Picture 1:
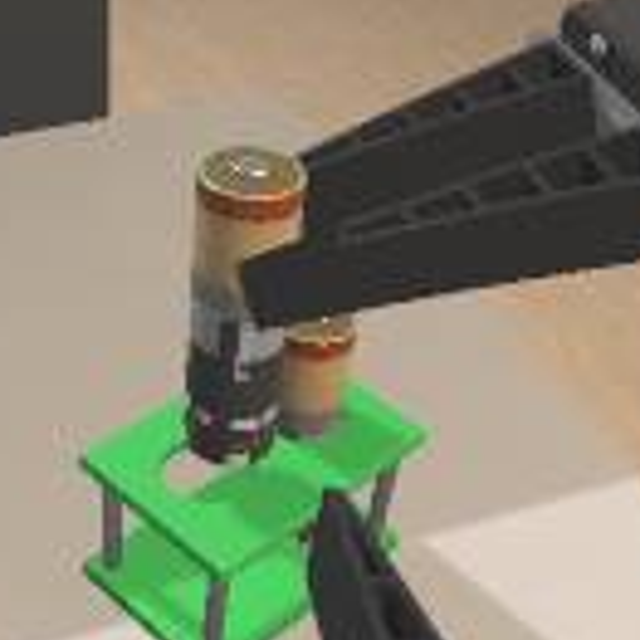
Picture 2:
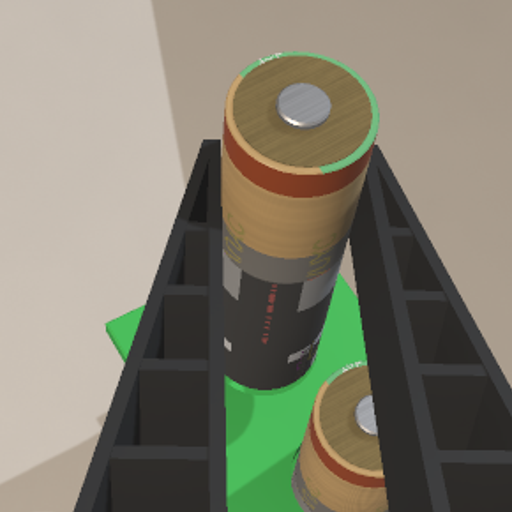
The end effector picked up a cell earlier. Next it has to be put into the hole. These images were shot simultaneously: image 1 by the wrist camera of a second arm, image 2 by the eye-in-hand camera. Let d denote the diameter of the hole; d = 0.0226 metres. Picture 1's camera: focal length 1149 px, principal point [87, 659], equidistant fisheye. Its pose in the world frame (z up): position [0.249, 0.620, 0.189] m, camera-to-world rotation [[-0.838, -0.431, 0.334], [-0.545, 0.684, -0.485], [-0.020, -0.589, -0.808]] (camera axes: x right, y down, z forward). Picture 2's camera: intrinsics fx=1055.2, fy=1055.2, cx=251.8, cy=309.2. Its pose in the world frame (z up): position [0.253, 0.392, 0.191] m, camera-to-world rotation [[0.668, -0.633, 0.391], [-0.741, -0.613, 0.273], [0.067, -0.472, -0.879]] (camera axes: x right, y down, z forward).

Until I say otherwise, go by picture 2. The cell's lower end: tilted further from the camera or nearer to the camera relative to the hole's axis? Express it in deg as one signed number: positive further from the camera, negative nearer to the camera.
0
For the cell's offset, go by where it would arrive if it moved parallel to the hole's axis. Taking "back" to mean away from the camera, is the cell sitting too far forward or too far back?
too far forward
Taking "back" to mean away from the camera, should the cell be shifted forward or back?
back
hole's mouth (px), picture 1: [206, 468]
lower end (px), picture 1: [228, 436]
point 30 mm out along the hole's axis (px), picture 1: [214, 371]
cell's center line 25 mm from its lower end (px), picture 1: [236, 351]
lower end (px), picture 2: [263, 341]
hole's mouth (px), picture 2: [262, 344]
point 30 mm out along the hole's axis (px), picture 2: [274, 270]
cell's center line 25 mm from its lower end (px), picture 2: [274, 276]
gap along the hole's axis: 10.4 mm
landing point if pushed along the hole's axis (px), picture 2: [259, 364]
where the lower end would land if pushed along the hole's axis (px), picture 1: [225, 468]
